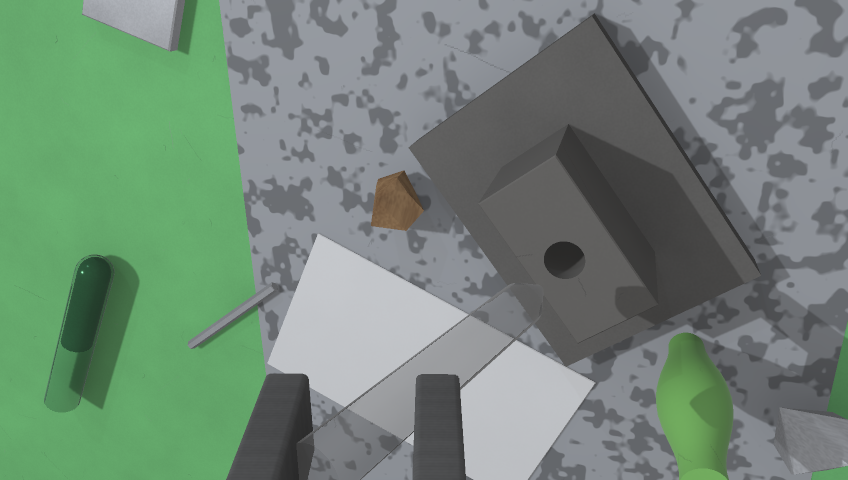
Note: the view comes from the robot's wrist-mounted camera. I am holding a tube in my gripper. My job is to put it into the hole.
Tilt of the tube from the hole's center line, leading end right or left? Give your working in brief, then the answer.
Leading end at [538, 289]
50 mm back along its center line: [432, 376]
If it were straight, that would be at [506, 400]
The difference has a component of 78.1 px left
At about 5.08 px/mm, that's 78.1 / 5.08 = 15.4 mm
Its rear end leans asin(15.4 / 50) = 18° that way, so its leading end points right
=> right
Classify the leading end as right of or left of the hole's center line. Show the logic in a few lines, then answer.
Leading end at [538, 289], hole at [564, 260]
Gap along the axis ≈ 24.7 mm
Pushed straight in, it lands at [549, 253]
Its miss has a component of 16.3 px left
Scale that way ≈ 3.51 px/mm
Offset = 16.3 / 3.51 = 4.6 mm
=> left
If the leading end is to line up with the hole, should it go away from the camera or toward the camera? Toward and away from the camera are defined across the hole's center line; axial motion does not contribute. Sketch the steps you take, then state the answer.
Leading end at [538, 289], hole at [564, 260]
Gap along the axis ≈ 24.7 mm
Pushed straight in, it lands at [549, 253]
Its miss has a component of 2.9 px toward the camera
Scale that way ≈ 3.15 px/mm
Offset = 2.9 / 3.15 = 0.9 mm
=> away
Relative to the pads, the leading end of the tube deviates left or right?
right
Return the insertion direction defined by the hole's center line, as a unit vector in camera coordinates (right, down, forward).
[0.28, -0.36, 0.89]
